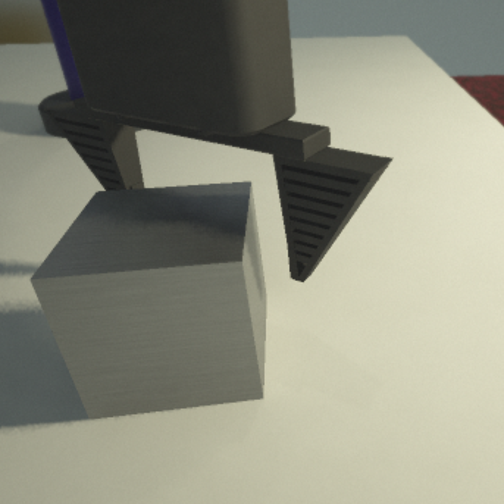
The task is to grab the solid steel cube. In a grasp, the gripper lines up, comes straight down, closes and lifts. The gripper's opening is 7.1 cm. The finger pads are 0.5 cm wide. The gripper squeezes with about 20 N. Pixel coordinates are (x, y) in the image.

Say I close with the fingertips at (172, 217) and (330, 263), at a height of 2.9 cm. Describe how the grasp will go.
It slips out as the fingers close.
